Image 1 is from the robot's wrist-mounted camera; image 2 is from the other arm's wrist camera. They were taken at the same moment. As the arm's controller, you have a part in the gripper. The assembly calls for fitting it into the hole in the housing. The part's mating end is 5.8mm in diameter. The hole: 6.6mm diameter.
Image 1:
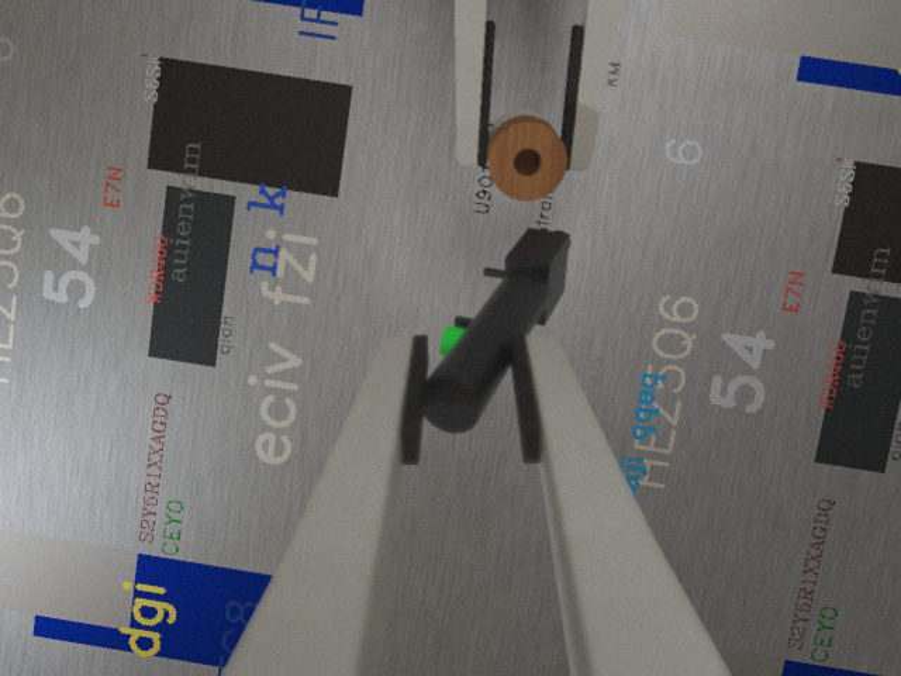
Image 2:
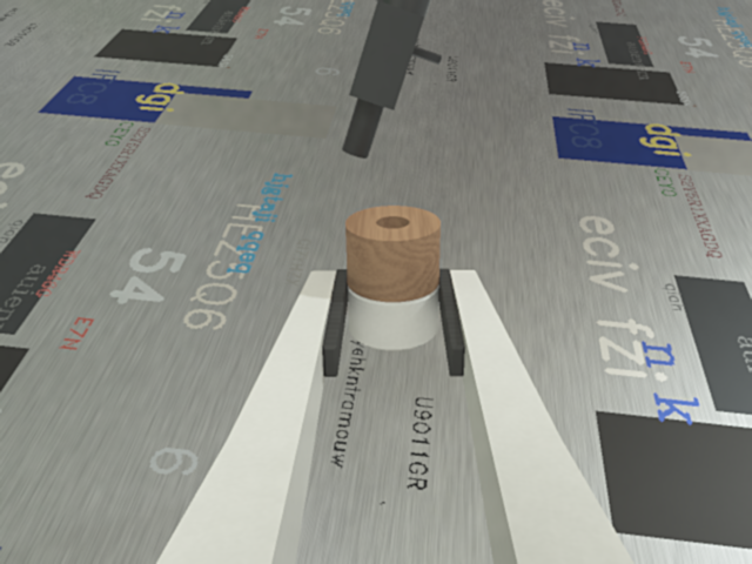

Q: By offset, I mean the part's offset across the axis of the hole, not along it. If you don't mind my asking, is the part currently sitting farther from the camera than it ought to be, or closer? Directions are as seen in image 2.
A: farther
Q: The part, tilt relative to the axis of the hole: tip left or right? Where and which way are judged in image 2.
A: left
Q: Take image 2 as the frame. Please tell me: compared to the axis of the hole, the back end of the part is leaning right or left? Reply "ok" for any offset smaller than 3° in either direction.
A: right
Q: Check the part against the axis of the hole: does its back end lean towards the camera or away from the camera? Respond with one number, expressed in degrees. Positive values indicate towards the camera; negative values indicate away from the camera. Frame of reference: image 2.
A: -6
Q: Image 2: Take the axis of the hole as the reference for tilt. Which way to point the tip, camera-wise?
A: Away from the camera.
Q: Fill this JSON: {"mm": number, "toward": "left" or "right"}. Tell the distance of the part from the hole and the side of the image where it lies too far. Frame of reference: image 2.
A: {"mm": 7.5, "toward": "left"}
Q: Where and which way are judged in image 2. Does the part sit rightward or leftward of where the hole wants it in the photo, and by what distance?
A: Leftward, 7.5 mm
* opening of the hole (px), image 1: (527, 162)
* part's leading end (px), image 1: (559, 241)
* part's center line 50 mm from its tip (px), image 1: (495, 335)
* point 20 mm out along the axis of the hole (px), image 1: (534, 179)
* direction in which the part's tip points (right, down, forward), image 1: [0.33, -0.44, 0.83]
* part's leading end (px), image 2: (354, 153)
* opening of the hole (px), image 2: (392, 222)
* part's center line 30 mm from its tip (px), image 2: (400, 8)
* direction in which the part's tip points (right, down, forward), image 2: [-0.31, 0.89, 0.32]
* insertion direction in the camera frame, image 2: [0.01, 0.90, 0.44]
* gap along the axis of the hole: 9.0 mm
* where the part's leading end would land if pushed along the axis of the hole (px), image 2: (355, 194)
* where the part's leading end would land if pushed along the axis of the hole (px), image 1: (555, 231)
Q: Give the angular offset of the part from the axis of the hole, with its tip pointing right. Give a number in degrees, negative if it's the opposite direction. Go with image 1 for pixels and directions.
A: 19
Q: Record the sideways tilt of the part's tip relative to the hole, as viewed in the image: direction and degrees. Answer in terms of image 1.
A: Right, 19°
